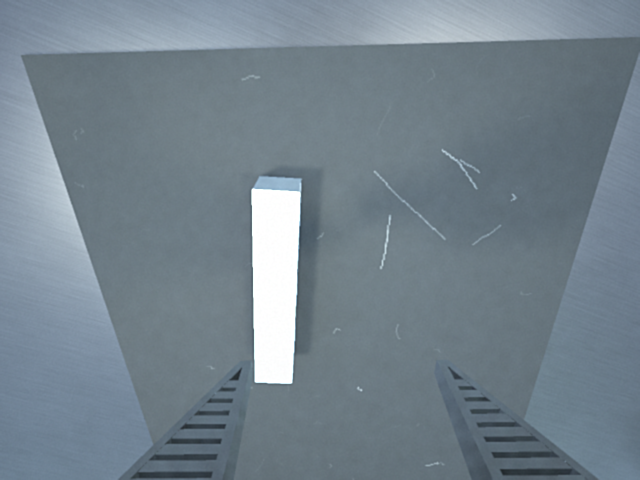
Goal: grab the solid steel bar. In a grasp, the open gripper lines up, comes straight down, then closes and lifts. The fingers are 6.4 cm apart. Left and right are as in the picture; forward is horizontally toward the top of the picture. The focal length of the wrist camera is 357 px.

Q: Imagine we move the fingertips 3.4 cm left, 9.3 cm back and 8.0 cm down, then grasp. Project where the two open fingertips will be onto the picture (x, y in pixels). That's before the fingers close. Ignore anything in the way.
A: [231, 383] and [328, 383]

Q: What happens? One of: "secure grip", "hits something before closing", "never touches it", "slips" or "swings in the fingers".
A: never touches it

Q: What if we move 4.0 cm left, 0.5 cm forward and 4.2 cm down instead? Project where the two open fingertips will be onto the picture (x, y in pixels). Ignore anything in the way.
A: [178, 289] and [320, 289]

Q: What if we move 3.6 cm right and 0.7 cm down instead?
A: [354, 351] and [526, 350]

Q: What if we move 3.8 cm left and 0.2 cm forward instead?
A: [141, 363] and [327, 362]

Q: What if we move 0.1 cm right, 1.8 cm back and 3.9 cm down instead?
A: [271, 334] and [408, 333]
